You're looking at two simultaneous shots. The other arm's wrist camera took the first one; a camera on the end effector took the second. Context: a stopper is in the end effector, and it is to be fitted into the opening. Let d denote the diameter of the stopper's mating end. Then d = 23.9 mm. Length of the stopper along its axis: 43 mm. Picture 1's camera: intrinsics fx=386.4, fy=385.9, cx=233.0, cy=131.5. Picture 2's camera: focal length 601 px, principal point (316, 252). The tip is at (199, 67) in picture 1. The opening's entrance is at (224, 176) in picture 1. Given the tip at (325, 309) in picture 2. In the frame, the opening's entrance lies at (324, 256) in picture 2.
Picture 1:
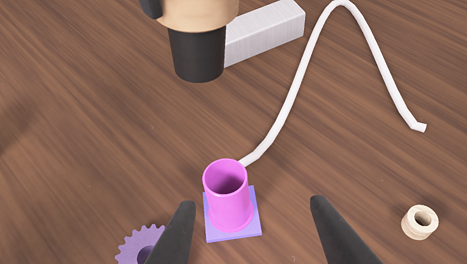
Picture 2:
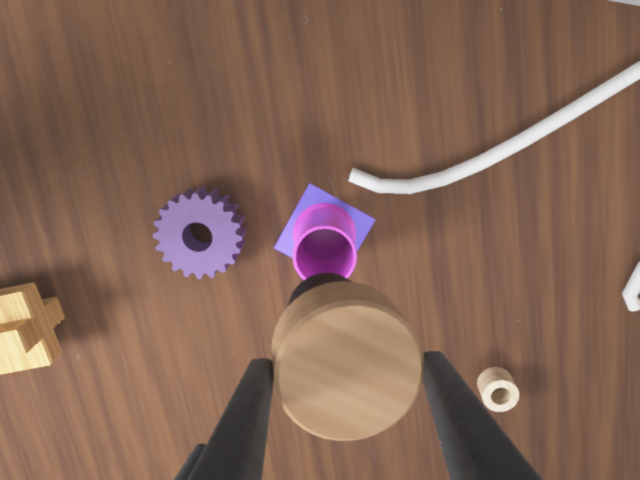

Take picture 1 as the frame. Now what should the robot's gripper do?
Swing the stopper's tail end 6.1° to the left and 3.4° nearer to the camera, pivoting on its tip. Shift the stopper 3 mm to the right and 5 mm nearer to the camera. Then push it straight in.
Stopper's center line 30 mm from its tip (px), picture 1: (195, 4)
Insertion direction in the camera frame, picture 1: [0.08, 0.63, 0.77]
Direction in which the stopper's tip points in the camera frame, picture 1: [-0.02, 0.69, 0.72]
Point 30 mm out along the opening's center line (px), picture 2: (325, 277)
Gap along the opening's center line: 82 mm
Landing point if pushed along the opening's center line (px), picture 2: (324, 242)
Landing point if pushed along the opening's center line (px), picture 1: (219, 169)
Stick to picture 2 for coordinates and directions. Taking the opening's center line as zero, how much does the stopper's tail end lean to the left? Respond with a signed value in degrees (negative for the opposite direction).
-6.9
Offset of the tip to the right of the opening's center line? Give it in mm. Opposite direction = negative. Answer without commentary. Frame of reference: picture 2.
0
